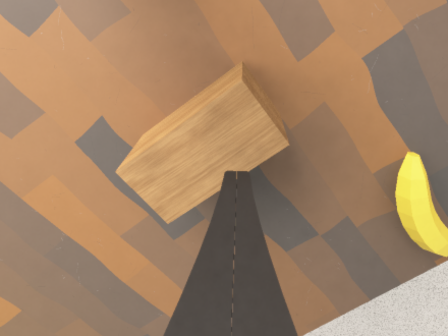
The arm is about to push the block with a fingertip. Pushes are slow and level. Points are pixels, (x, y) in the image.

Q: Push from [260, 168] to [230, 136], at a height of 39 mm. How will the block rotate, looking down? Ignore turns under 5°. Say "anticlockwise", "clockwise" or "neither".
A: anticlockwise
